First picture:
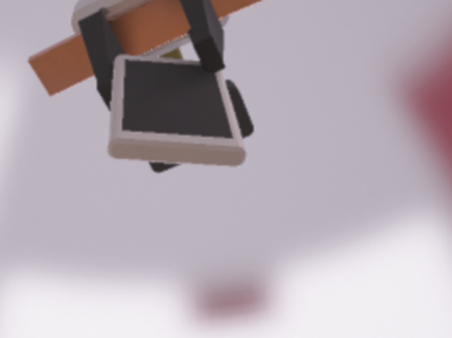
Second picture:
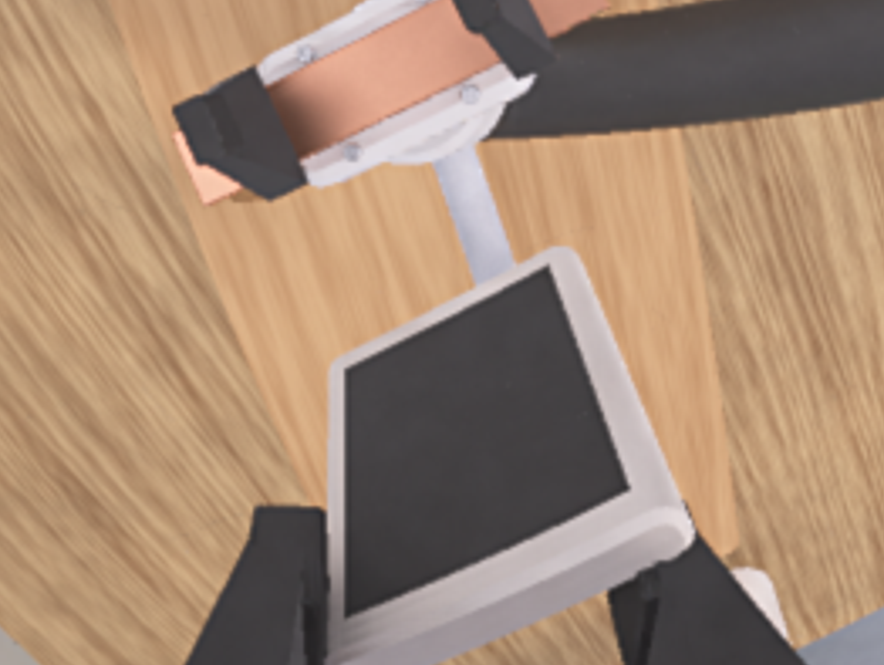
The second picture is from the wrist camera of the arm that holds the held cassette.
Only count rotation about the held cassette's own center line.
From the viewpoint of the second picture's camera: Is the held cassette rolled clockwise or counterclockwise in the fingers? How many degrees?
31 degrees counterclockwise

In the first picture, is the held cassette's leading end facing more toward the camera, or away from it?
toward

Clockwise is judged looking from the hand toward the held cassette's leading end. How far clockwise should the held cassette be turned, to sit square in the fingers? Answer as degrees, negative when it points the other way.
31
